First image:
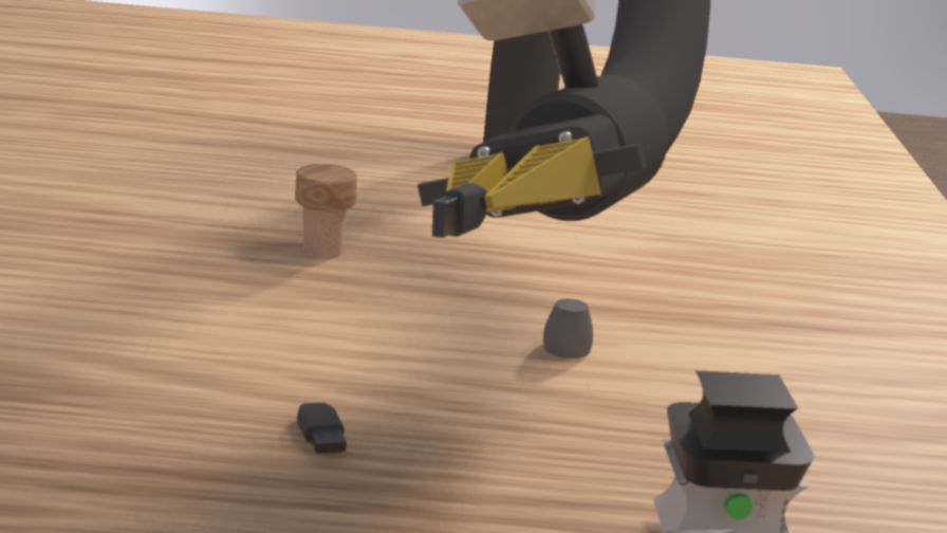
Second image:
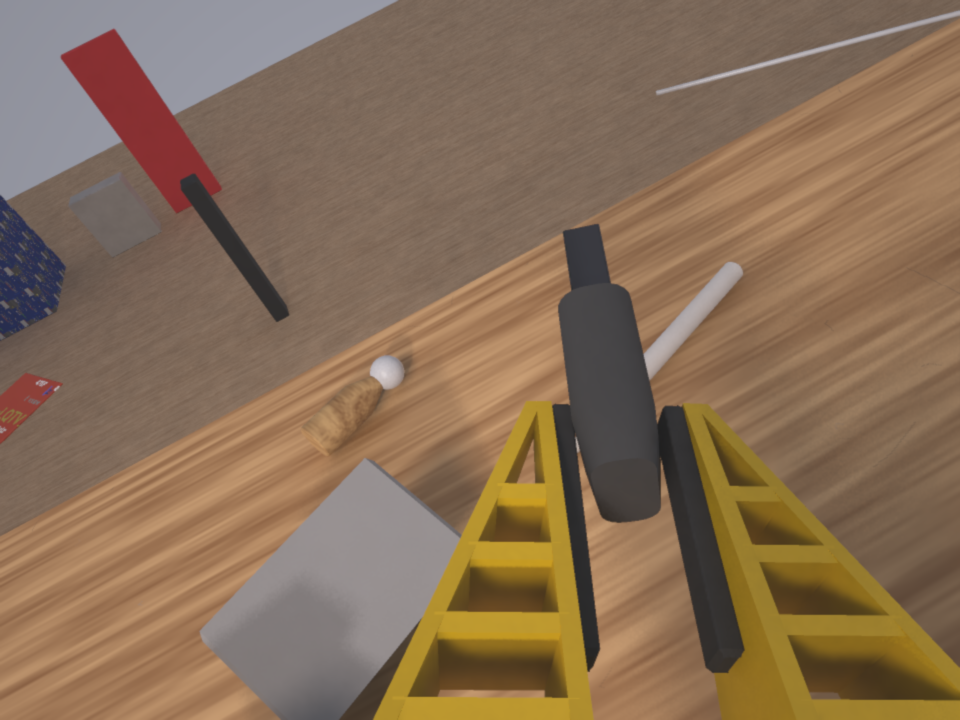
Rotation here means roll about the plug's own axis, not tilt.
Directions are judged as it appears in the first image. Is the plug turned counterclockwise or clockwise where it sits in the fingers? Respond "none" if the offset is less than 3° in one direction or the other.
Clockwise
